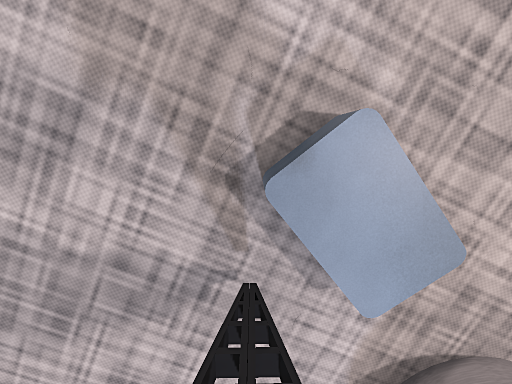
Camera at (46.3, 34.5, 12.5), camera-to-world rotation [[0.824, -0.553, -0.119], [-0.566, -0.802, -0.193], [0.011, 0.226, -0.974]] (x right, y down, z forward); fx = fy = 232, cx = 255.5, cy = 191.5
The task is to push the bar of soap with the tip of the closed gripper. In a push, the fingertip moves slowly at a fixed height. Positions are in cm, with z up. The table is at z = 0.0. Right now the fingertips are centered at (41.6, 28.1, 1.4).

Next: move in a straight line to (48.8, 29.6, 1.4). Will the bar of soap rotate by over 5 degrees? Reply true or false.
true

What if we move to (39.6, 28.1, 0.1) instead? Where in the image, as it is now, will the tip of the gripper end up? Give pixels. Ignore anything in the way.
(222, 291)
